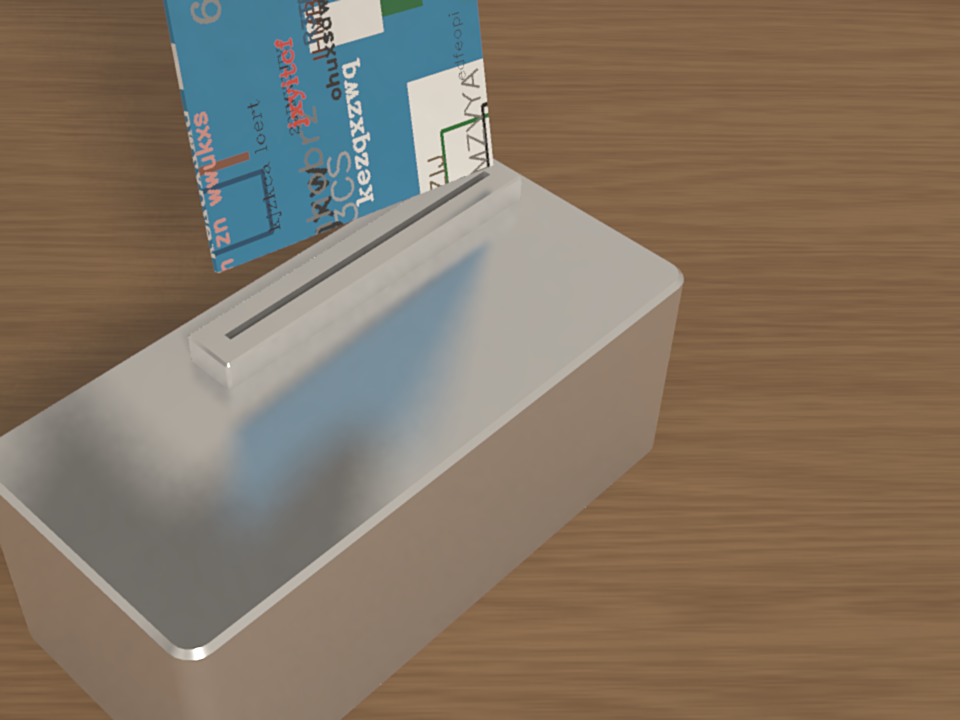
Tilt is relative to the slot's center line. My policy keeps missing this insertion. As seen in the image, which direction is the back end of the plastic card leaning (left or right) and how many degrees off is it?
Left, 6 degrees
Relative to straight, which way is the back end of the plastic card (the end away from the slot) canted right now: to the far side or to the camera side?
Far side
